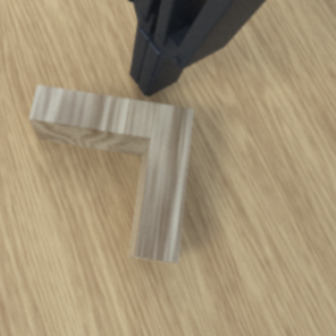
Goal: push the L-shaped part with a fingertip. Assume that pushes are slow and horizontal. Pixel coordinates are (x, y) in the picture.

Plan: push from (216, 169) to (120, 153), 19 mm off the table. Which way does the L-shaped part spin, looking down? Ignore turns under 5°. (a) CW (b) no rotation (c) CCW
b

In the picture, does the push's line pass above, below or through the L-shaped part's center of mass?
Through it

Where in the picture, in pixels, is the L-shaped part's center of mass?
(129, 156)

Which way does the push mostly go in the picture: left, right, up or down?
left
